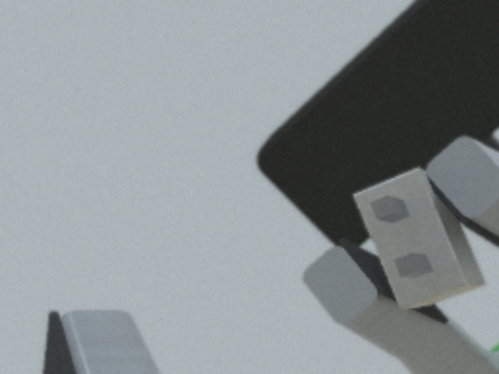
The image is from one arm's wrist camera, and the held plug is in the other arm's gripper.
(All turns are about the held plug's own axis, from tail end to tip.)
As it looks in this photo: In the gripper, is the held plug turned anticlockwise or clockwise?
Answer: clockwise
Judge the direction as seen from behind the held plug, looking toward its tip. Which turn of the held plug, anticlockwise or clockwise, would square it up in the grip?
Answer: clockwise
